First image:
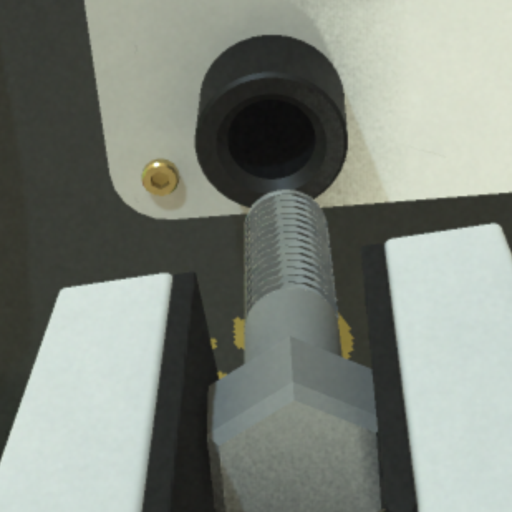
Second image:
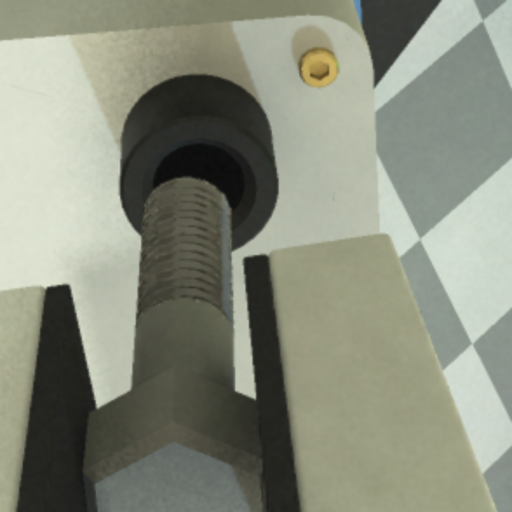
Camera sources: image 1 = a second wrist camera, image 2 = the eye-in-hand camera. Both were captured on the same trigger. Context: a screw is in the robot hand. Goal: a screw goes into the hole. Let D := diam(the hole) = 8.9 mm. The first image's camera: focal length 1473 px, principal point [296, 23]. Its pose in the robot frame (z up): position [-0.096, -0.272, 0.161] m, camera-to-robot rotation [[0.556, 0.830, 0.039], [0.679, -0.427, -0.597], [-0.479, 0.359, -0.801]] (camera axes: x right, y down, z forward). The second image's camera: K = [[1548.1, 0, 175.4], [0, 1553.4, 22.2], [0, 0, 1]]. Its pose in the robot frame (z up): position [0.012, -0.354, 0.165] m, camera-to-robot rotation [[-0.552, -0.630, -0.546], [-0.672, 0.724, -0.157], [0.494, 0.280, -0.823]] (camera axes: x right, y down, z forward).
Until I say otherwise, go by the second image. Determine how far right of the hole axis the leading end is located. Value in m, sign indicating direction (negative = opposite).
-0.001
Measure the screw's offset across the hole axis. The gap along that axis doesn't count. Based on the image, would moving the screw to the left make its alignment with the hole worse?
Yes
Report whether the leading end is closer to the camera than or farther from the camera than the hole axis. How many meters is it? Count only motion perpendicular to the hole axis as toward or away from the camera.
closer, 0.003 m
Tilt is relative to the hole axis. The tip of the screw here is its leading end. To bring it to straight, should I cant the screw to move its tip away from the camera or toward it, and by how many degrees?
Tip away from the camera, 3°
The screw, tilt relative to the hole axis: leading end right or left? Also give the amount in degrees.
right, 2 degrees
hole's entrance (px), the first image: [271, 144]
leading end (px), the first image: [285, 225]
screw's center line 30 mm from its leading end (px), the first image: [296, 407]
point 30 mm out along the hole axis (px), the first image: [268, 308]
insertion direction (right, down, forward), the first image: [-0.01, -0.36, 0.93]
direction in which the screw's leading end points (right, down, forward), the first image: [-0.03, -0.32, 0.95]
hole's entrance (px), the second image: [199, 190]
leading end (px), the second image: [186, 214]
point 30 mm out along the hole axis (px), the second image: [208, 370]
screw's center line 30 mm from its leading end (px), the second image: [182, 433]
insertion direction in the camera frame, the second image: [-0.01, -0.37, 0.93]
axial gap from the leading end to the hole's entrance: 0.011 m
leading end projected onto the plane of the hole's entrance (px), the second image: [184, 159]
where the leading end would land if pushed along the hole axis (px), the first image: [285, 173]
